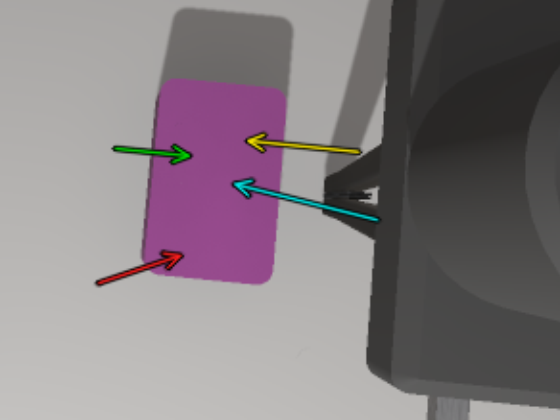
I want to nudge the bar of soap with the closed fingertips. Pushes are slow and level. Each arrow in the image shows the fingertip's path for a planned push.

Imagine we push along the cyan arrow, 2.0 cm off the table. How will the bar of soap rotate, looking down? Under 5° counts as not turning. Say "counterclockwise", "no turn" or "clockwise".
no turn
